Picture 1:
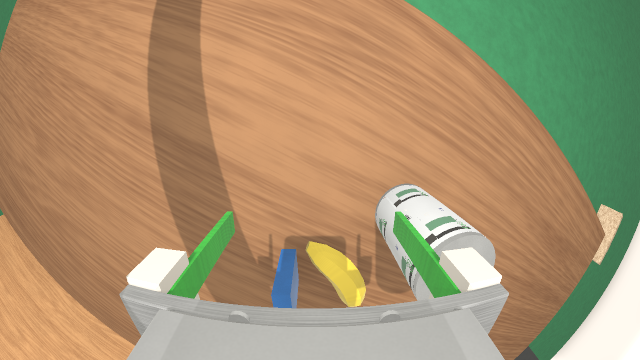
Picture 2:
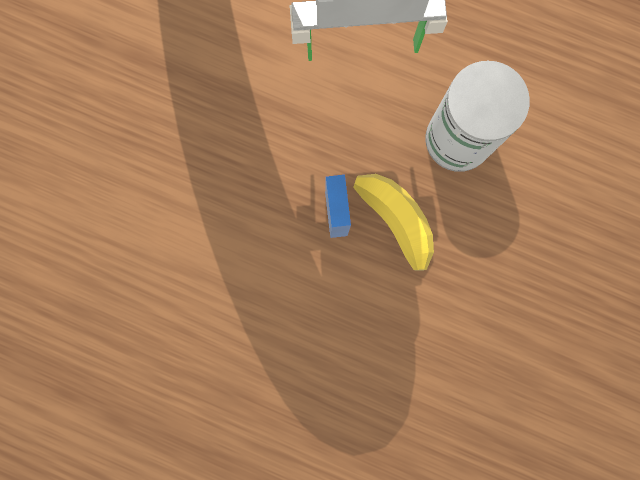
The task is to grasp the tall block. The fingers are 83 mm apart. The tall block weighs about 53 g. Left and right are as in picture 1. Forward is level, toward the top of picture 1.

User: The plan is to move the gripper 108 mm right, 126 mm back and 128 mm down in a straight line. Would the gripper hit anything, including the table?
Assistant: Yes
